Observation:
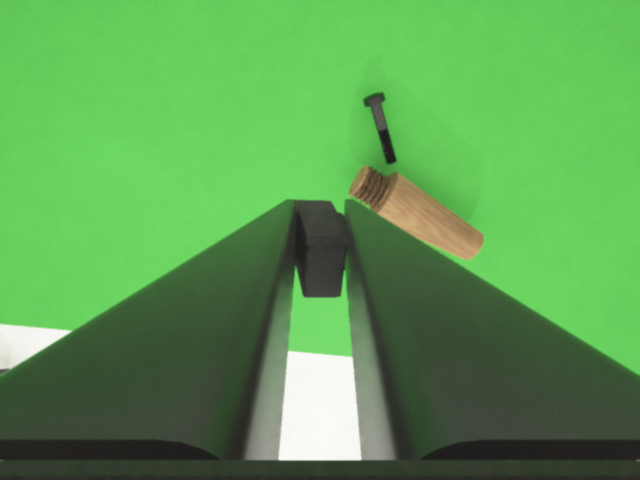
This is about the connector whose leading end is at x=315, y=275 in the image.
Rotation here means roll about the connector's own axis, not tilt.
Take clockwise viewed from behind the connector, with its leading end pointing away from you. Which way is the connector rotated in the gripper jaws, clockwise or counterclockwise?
Counterclockwise
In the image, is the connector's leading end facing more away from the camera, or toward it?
Away
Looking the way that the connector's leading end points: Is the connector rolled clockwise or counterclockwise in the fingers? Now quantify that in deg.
Counterclockwise, 9°
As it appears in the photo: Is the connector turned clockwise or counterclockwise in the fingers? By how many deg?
Counterclockwise, 9°
